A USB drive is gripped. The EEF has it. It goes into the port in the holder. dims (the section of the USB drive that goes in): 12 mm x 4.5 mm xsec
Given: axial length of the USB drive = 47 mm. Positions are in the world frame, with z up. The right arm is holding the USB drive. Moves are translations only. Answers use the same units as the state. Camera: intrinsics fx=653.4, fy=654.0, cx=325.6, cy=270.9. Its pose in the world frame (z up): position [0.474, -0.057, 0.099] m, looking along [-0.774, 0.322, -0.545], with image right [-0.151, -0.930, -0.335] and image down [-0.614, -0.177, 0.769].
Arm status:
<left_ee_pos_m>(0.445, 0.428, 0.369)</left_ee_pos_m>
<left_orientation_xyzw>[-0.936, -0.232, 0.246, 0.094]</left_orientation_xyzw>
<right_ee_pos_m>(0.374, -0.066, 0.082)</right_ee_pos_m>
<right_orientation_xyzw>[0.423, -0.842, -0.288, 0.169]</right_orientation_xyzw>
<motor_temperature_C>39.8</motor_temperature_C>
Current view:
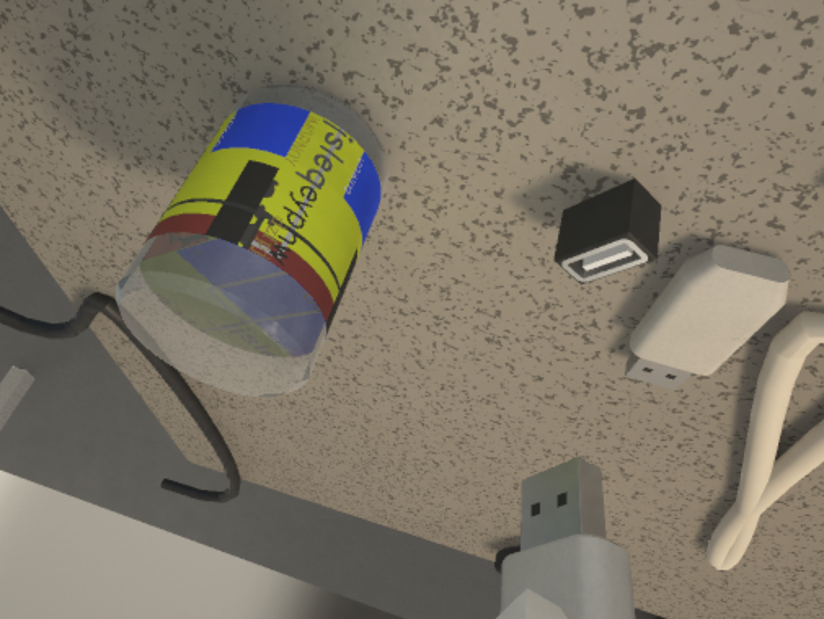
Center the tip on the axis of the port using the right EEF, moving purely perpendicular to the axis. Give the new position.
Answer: (0.372, -0.068, 0.082)
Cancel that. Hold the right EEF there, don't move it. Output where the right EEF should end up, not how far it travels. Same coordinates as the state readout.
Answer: (0.374, -0.066, 0.082)
